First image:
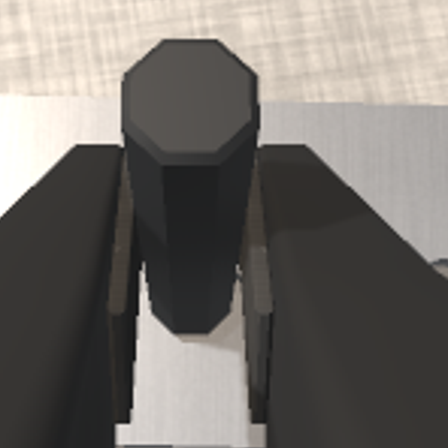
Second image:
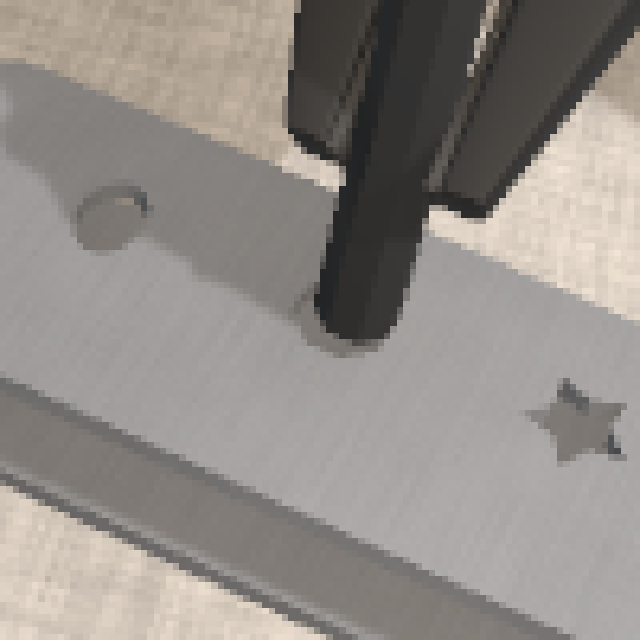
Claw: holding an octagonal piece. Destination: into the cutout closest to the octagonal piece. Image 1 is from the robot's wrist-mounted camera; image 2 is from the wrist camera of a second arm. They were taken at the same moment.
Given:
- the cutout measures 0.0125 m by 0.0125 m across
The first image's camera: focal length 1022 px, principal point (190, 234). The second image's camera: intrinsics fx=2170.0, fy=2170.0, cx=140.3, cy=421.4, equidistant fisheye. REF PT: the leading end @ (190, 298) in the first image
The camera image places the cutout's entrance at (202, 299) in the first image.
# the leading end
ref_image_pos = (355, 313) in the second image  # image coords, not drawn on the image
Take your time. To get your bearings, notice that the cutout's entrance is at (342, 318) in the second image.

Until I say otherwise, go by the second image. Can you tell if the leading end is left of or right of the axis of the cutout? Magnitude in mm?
right, 1.6 mm
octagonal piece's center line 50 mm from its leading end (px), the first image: (190, 164)
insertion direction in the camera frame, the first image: [0.00, 0.31, 0.95]
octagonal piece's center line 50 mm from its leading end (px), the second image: (426, 40)
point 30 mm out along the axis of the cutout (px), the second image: (380, 164)
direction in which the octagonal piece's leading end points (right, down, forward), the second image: [-0.09, 0.58, 0.81]
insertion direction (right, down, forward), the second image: [-0.09, 0.58, 0.81]
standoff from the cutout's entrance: 1.6 mm
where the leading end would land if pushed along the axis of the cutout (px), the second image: (353, 320)
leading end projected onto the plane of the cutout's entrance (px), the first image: (190, 301)
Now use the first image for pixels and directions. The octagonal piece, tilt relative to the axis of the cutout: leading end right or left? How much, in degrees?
0 degrees
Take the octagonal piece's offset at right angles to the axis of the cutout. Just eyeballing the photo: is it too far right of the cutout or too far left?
It's too far left.
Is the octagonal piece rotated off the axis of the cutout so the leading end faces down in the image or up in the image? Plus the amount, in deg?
0 degrees
